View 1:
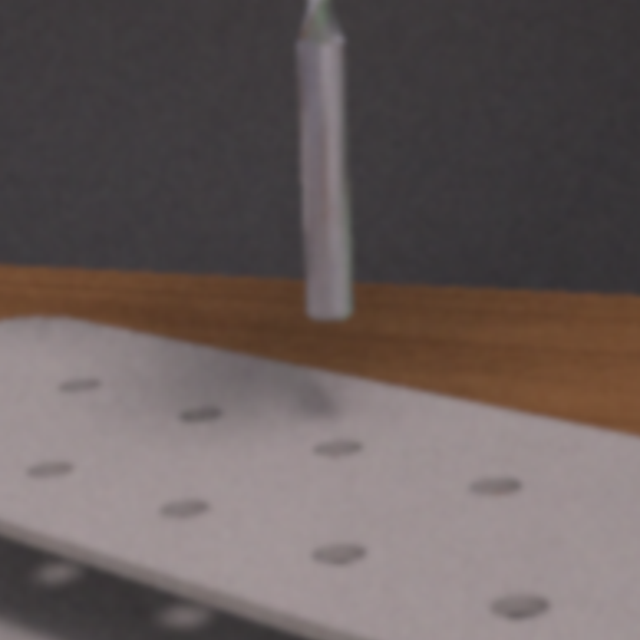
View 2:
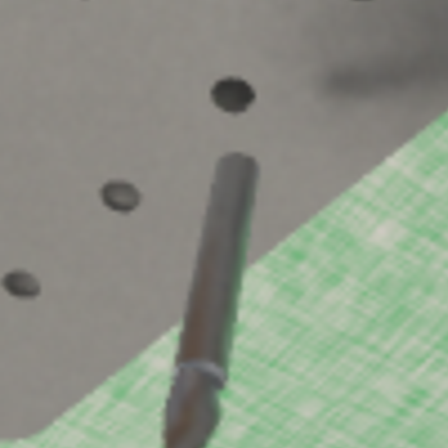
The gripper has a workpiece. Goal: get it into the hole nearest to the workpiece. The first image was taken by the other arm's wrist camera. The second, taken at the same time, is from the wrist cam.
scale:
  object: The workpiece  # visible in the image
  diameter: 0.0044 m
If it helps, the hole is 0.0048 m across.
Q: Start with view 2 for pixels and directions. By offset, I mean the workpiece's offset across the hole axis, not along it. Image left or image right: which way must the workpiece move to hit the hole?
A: Image left
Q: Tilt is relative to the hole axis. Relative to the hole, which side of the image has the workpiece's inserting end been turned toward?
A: Left
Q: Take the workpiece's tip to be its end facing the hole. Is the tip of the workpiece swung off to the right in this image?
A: No.
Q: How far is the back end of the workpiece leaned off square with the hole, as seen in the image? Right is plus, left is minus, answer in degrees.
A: 2°
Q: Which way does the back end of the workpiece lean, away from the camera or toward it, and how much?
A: Away from the camera, 2 degrees.
